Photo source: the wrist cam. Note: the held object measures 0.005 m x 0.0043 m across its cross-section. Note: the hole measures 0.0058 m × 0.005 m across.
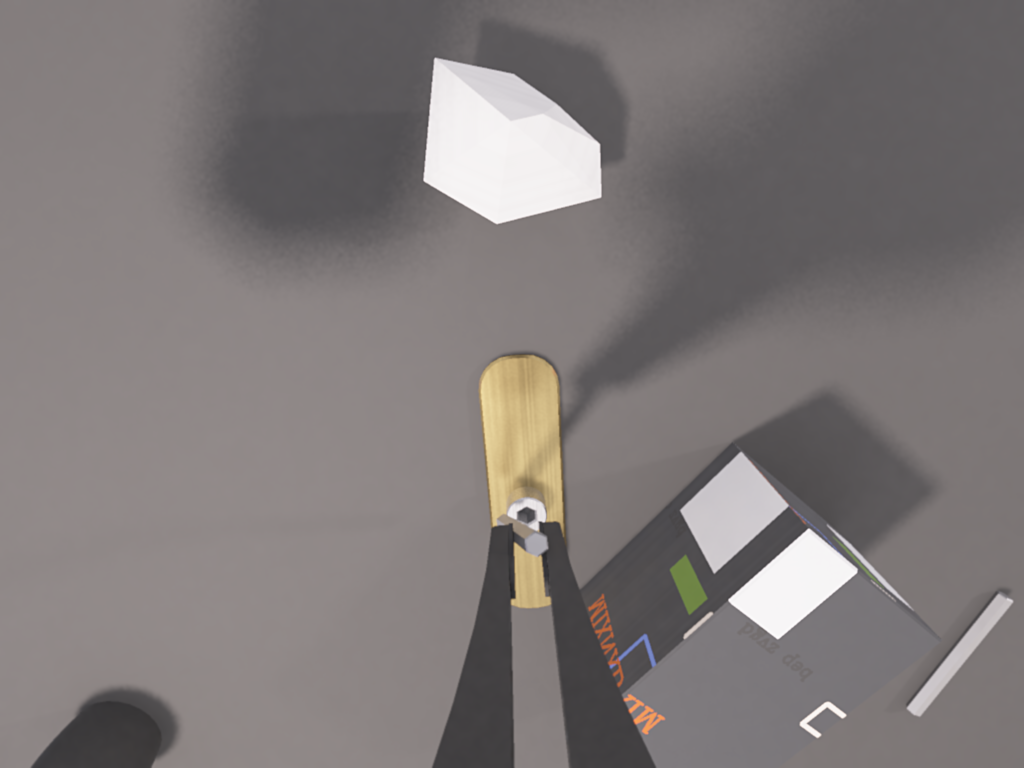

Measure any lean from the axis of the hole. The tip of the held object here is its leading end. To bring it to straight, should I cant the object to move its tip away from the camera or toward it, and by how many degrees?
Tip toward the camera, 26.8°
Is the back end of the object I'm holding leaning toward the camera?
Yes.
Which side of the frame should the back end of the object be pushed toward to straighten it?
Left
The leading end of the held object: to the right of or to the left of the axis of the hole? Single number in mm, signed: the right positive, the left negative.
-6.5
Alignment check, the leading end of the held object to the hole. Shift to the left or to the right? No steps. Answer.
Right
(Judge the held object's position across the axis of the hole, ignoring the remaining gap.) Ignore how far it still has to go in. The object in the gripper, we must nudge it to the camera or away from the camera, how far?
Away from the camera, 3.1 mm.
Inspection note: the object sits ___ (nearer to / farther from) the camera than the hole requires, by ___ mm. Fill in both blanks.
Nearer to, 3.1 mm
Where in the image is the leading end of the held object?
[504, 522]
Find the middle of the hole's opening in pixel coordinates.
[526, 516]
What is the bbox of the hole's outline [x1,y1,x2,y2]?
[518, 508, 535, 524]
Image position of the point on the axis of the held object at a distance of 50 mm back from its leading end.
[534, 543]
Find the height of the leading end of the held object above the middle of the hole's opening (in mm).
7.8 mm
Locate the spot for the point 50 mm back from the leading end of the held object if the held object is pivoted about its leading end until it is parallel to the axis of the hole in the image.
[504, 657]
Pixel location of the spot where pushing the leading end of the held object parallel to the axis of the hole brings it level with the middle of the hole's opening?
[504, 507]
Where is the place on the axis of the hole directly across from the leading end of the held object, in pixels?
[527, 531]
